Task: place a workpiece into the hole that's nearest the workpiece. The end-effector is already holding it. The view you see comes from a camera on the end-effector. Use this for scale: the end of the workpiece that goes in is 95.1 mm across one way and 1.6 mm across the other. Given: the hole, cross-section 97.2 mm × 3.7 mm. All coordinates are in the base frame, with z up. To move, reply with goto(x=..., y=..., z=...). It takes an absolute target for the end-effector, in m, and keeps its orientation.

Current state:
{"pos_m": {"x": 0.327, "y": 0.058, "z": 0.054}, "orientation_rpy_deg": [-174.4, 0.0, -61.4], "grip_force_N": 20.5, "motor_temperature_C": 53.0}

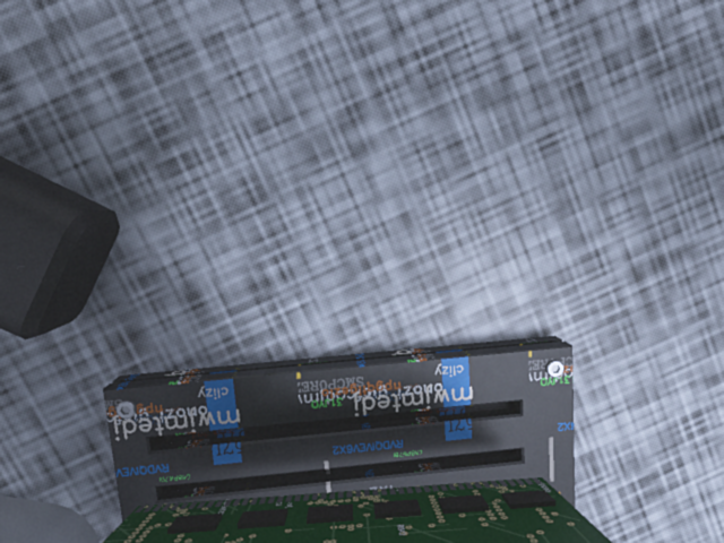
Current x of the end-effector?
0.327

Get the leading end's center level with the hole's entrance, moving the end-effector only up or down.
goto(x=0.327, y=0.058, z=0.041)
